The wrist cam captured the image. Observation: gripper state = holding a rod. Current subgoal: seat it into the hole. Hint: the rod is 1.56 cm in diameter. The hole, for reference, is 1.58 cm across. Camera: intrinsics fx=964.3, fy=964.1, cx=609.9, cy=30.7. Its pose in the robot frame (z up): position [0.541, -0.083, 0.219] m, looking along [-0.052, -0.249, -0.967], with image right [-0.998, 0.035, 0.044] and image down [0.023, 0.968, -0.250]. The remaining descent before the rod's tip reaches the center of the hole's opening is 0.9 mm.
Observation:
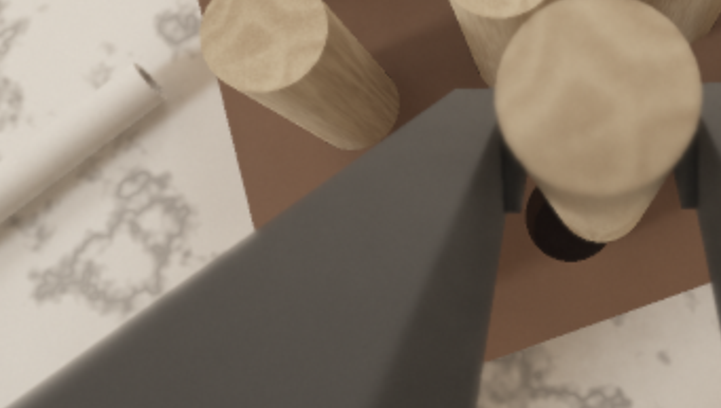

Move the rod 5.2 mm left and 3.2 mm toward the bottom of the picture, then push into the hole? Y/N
No. Tilt the rod's top 2.1° right, pivoting on its tip. Then make that move, and slide it straight in.
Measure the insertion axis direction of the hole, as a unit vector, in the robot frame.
[0.00, 0.00, -1.00]
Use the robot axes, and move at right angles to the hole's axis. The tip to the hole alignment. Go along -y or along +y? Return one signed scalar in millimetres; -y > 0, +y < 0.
-3.1
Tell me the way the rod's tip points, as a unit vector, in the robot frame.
[-0.04, 0.00, -1.00]
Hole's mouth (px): (570, 215)
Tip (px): (600, 196)
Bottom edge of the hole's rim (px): (570, 262)
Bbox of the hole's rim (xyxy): [525, 169, 616, 261]
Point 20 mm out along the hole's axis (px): (571, 206)
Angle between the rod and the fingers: 28.2°
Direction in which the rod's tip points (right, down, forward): [-0.01, 0.25, 0.97]
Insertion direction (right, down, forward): [-0.04, 0.25, 0.97]
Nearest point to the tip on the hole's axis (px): (570, 215)
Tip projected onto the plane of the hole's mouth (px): (600, 196)
